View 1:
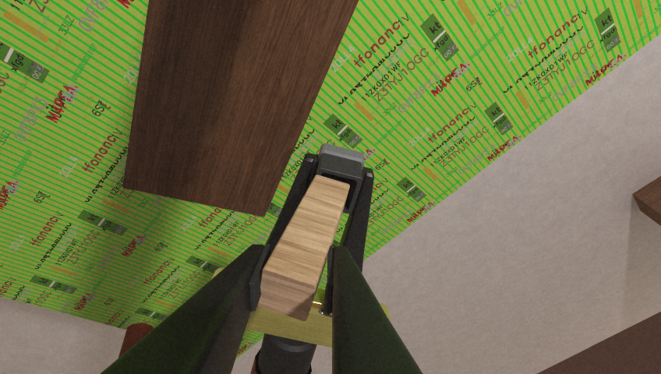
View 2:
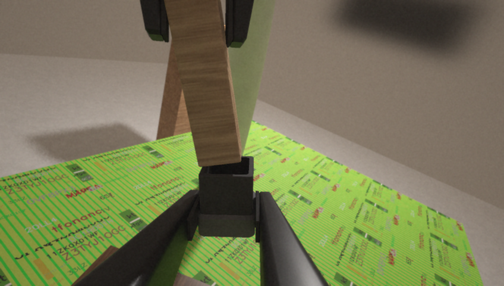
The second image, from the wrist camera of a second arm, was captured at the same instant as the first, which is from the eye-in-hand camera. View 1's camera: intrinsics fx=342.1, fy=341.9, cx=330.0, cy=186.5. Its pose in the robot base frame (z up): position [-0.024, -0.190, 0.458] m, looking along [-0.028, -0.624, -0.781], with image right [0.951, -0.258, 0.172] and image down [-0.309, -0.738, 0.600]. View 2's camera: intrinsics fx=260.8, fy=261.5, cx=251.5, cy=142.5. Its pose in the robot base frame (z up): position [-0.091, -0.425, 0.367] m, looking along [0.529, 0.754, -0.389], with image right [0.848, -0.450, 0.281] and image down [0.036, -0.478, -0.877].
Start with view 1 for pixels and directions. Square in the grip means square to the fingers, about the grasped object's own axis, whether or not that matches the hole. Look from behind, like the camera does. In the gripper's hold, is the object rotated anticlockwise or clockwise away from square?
It's rotated clockwise by 11 degrees.
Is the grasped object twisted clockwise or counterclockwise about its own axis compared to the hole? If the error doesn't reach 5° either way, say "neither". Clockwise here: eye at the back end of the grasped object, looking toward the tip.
neither
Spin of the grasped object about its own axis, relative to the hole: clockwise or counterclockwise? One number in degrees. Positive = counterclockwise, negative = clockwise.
1
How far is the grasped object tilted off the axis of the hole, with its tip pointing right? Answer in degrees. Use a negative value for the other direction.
8
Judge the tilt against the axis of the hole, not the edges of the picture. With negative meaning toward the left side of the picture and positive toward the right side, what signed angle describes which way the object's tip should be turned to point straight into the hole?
-8°
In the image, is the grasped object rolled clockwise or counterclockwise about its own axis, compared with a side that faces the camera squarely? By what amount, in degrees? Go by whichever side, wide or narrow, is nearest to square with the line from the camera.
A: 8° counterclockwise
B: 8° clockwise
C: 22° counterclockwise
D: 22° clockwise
A
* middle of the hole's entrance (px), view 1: (335,192)
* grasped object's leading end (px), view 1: (329,194)
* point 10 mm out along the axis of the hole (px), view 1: (334,200)
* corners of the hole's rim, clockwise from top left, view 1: (321,172), (358,181), (348,211), (313,202)
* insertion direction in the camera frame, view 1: [0.07, -0.50, 0.87]
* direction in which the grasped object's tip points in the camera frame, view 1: [0.20, -0.46, 0.86]
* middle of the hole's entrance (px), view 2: (228,164)
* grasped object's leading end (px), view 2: (221,156)
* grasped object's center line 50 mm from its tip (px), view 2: (204,56)
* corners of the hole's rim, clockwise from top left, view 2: (210,156), (249,157), (248,174), (203,173)
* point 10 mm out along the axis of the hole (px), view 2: (228,147)
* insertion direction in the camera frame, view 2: [-0.02, 0.94, 0.33]
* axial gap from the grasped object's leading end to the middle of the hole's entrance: 4 mm
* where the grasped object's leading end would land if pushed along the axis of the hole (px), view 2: (221,164)
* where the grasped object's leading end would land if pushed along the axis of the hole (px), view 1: (329,190)
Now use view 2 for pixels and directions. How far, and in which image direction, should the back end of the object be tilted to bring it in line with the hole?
8° to the right
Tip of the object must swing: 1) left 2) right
1
